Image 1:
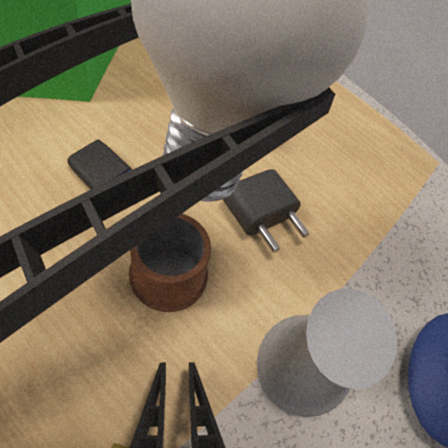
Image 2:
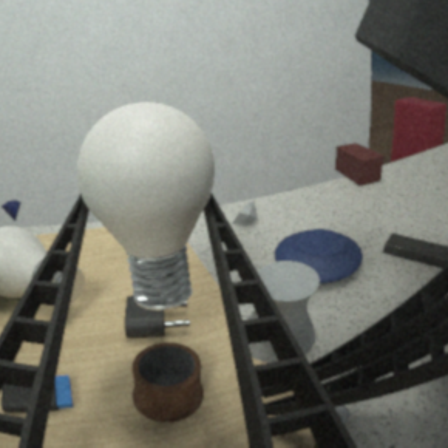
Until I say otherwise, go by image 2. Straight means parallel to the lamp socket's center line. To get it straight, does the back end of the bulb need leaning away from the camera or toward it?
Toward the camera
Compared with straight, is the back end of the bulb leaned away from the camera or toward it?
Away from the camera
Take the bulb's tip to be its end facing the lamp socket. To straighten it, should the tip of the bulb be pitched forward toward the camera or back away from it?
The tip should be pitched back away from the camera.
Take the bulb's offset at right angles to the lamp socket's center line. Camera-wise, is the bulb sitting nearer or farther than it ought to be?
farther
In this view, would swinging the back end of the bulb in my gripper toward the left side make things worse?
Yes
